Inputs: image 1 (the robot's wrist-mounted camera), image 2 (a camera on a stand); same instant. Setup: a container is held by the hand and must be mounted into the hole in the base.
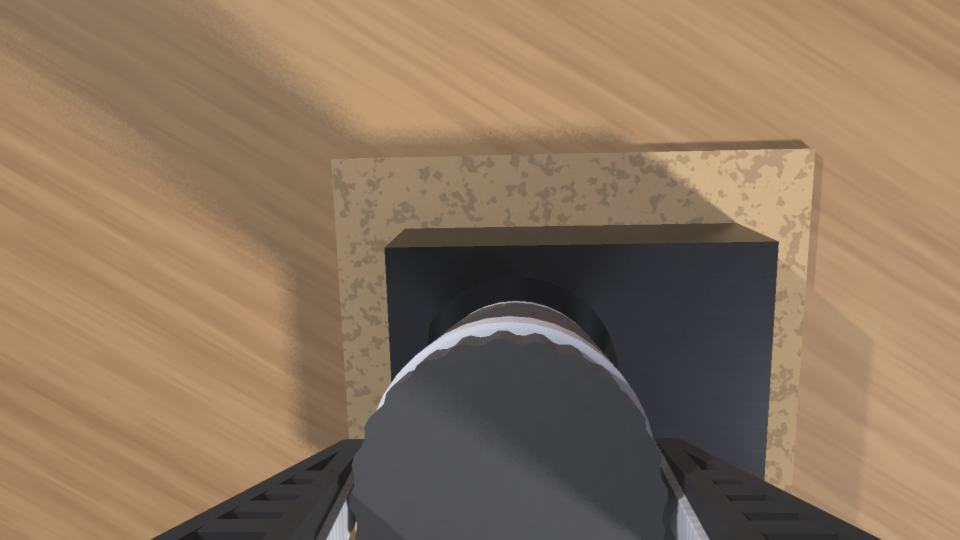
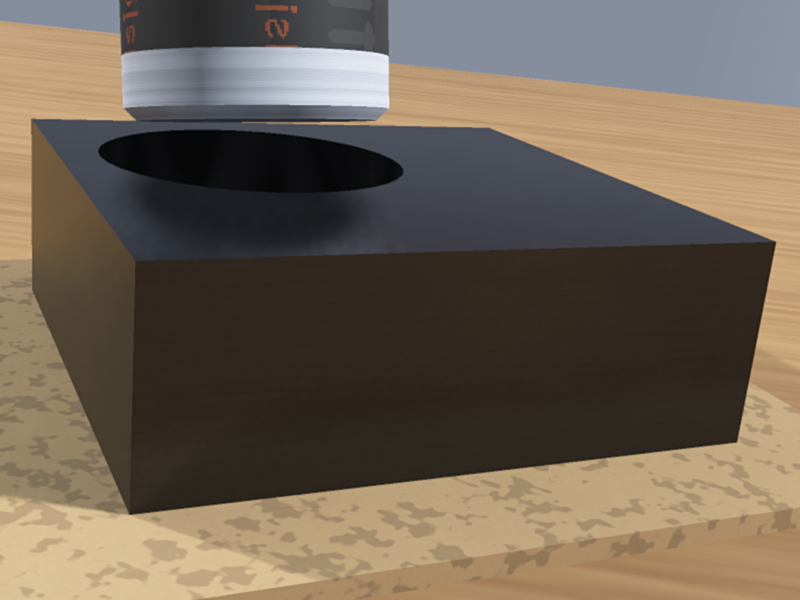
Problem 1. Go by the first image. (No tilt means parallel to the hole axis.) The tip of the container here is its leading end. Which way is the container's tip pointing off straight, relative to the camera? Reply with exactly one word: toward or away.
away
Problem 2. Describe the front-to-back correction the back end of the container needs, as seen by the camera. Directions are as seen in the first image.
Leaning away from the camera
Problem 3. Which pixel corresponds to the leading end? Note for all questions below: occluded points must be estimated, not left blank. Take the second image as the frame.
[258, 120]
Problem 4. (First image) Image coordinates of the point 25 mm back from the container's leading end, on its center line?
[514, 410]
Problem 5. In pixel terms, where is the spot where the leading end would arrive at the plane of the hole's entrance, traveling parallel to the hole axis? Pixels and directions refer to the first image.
[516, 380]
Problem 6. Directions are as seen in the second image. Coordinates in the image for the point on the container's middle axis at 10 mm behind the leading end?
[257, 60]
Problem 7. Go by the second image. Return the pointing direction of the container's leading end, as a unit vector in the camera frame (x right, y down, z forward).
[0.00, 0.99, 0.13]
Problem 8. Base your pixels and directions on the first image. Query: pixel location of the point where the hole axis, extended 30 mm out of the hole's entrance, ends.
[516, 424]
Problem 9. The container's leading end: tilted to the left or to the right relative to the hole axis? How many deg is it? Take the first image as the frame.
1.0 degrees right
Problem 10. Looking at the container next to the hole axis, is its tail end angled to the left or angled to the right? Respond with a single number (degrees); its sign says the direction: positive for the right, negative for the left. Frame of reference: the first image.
-1.0
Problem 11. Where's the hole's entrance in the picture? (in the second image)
[253, 157]
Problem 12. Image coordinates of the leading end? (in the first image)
[516, 389]
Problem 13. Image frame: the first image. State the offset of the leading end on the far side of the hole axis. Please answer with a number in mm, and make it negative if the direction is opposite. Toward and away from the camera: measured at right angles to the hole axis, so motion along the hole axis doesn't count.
1.3
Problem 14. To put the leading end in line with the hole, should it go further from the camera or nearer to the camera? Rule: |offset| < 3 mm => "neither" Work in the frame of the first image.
neither
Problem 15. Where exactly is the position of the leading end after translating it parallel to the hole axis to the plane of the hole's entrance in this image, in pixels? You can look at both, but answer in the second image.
[256, 159]
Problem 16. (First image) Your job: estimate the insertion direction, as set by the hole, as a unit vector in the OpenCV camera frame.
[0.05, -0.20, 0.98]
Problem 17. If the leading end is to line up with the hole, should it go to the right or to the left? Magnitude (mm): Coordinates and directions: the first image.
0.1 mm left
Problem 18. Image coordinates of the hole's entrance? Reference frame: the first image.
[516, 375]
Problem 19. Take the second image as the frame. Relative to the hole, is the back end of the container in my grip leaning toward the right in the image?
No
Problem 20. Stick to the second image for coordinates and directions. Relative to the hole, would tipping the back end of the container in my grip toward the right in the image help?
Yes
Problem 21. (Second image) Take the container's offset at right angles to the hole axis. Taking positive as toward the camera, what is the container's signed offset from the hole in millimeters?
+1.2 mm
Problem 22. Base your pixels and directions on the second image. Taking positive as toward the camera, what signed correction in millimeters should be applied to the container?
-1.2 mm
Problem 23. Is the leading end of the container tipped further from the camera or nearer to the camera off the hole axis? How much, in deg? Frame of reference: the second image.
10.5 degrees nearer
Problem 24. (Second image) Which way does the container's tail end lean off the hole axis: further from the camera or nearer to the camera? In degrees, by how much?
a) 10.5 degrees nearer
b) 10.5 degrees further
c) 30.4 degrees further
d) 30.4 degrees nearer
b
